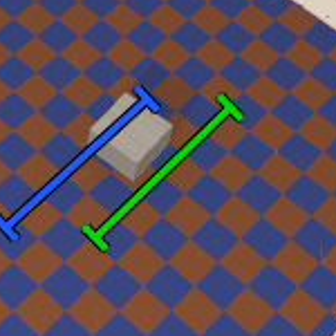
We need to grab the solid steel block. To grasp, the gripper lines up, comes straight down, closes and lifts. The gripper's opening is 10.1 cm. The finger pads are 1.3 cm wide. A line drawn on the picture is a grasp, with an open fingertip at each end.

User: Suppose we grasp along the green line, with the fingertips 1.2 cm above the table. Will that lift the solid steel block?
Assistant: No.
